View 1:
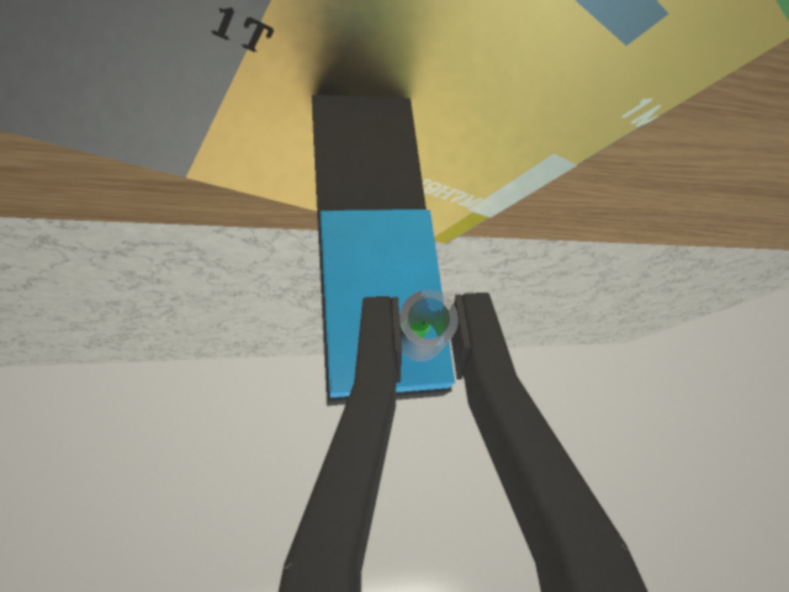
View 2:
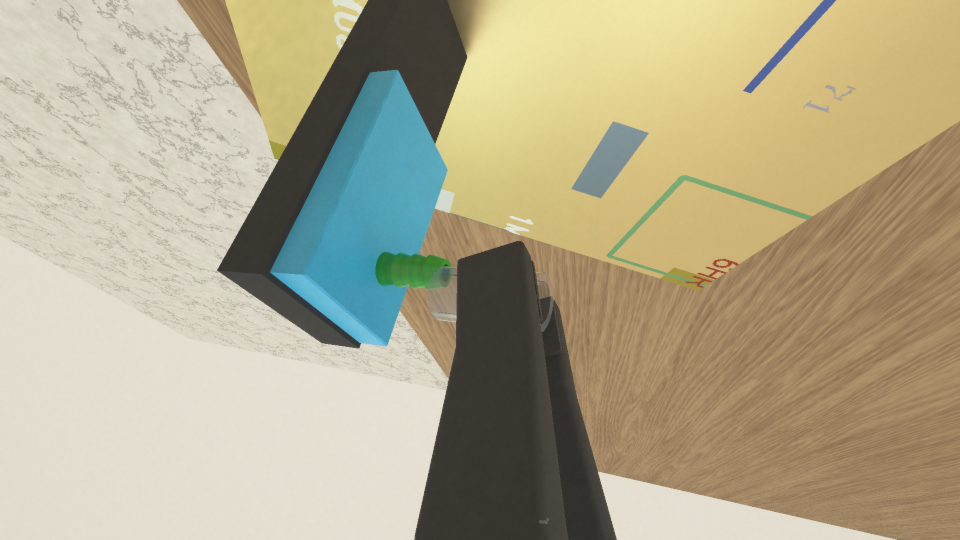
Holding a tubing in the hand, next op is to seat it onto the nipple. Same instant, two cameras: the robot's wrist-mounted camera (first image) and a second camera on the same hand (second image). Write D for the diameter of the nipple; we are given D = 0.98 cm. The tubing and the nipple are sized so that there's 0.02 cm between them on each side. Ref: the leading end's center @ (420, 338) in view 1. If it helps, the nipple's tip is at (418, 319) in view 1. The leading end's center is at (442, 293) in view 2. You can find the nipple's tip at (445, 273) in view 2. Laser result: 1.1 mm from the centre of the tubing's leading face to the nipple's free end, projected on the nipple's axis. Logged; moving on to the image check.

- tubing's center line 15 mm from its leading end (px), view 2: (492, 298)
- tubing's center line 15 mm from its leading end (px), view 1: (424, 328)
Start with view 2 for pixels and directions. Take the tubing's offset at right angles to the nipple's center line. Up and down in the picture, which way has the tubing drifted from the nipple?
Down
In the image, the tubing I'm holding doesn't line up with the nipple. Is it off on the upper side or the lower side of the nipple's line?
lower
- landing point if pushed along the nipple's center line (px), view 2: (438, 293)
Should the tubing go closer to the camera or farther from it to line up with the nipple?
Farther
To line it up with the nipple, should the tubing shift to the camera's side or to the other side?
the other side
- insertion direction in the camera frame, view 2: [-0.93, -0.06, 0.36]
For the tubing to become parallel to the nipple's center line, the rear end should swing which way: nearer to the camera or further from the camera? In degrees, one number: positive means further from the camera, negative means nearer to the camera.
+9
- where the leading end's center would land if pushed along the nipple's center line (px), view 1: (419, 339)
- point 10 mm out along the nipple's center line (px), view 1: (425, 309)
